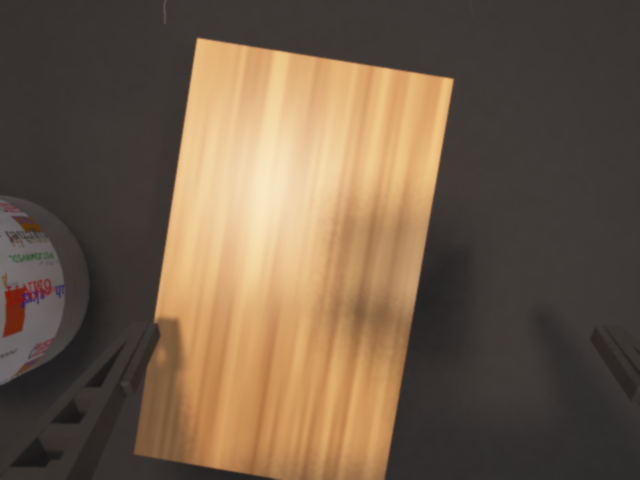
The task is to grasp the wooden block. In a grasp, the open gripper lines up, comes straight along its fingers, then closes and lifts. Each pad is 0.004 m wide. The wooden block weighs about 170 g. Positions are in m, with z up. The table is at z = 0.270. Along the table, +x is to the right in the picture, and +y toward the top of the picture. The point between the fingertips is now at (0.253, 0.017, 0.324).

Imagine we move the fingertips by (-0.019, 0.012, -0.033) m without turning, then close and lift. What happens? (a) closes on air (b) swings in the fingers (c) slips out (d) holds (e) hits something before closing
d

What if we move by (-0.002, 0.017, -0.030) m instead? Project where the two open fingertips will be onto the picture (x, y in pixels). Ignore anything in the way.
(190, 245) and (525, 247)

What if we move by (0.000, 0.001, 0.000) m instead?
(159, 321) and (591, 325)

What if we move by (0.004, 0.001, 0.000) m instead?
(177, 324) and (608, 328)
